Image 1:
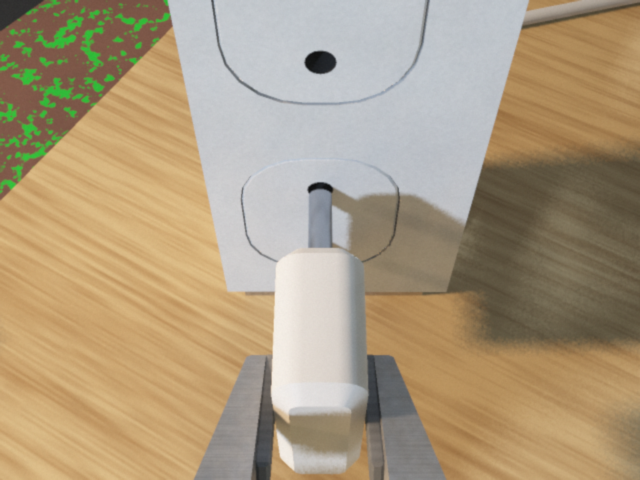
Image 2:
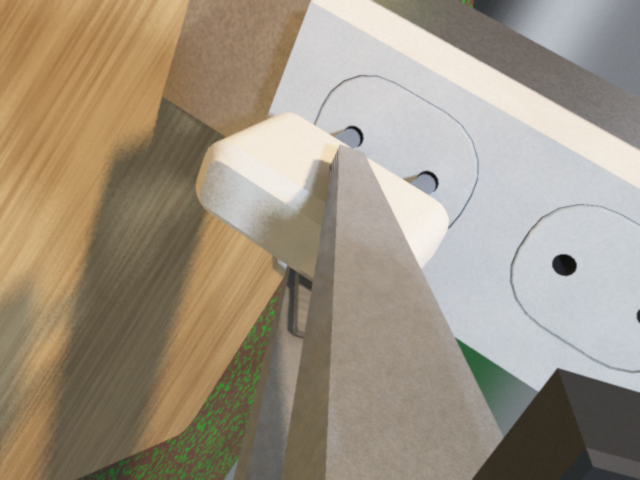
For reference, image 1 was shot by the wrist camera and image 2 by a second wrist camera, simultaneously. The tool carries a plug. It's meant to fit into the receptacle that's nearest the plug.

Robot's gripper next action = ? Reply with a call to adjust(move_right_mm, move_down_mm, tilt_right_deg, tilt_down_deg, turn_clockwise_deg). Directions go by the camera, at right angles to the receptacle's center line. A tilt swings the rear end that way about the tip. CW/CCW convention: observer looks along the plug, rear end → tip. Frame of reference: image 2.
adjust(-0.1, 0.0, 0, 0, 0)

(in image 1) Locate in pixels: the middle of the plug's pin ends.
(320, 222)

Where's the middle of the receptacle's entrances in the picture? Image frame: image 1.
(320, 218)

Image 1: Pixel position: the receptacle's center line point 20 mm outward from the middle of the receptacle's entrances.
(320, 307)

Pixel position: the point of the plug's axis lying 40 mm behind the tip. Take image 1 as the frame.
(319, 418)

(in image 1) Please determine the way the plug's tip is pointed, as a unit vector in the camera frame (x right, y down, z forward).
[0.00, -0.84, 0.54]

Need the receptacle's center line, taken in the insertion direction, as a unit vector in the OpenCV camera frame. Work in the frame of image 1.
[0.00, -0.84, 0.54]

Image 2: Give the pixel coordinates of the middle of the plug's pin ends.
(388, 160)

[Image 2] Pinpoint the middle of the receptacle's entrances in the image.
(389, 159)

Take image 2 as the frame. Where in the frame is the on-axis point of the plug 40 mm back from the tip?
(300, 223)

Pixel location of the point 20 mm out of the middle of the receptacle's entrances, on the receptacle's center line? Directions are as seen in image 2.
(351, 187)

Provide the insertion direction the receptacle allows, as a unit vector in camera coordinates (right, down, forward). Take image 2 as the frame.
[0.45, -0.36, 0.82]

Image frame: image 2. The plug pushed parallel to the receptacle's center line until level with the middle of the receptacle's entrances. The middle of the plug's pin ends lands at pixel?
(390, 159)

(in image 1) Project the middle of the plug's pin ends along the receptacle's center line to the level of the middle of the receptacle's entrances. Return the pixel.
(320, 218)
